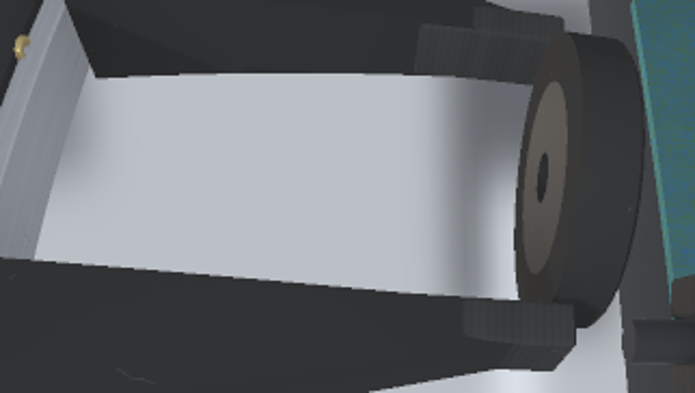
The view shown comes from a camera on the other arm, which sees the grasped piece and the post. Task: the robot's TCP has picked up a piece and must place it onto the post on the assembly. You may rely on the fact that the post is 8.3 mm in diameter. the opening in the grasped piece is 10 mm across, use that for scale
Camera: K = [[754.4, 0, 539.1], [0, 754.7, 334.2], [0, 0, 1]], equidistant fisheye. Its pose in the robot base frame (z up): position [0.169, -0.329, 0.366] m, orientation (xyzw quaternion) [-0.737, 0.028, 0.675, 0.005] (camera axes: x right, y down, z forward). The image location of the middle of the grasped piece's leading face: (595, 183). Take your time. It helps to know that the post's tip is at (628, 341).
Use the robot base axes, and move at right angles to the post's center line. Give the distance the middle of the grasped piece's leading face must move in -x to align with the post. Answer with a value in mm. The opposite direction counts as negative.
-5
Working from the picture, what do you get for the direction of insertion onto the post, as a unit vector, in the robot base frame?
[-0.12, -0.03, -0.99]
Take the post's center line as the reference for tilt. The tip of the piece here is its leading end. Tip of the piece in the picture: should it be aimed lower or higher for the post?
higher
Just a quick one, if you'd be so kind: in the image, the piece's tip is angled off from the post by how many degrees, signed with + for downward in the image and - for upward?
+3°
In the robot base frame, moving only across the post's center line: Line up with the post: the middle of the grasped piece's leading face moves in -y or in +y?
-y
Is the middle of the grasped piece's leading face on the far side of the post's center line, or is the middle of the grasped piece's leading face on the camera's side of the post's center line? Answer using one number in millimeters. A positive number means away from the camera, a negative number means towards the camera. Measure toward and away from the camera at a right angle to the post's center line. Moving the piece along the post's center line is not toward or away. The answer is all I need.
10
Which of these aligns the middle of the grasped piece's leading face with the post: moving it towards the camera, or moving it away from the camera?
Towards
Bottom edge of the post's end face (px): (627, 363)
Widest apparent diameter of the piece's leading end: 290 px
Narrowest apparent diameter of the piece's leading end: 81 px
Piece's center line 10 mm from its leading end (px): (545, 177)
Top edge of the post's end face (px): (629, 318)
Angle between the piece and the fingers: 0°
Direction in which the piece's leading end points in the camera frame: [0.98, 0.06, 0.21]
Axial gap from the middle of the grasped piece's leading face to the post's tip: 5 mm
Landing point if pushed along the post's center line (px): (617, 184)
